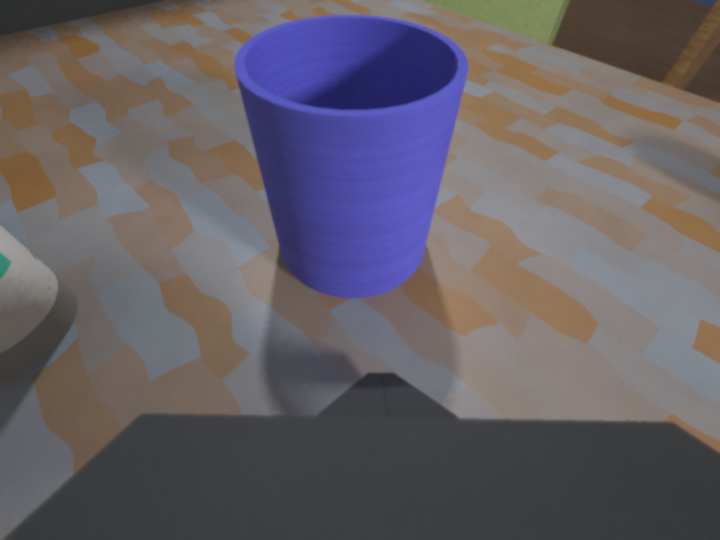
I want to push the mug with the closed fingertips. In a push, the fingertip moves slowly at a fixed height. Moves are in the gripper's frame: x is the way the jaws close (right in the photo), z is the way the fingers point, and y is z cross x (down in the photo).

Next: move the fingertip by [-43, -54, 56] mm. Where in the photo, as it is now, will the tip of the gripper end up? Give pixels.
[298, 240]

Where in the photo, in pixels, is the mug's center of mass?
[353, 172]

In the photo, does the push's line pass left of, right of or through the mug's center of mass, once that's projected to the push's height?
Left of it

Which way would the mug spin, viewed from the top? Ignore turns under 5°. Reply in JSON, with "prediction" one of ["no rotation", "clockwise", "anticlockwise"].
{"prediction": "clockwise"}

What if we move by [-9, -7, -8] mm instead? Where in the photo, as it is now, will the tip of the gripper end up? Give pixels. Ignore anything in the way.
[359, 374]

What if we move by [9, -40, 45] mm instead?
[395, 270]

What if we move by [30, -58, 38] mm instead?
[441, 236]

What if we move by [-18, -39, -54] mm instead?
[323, 334]
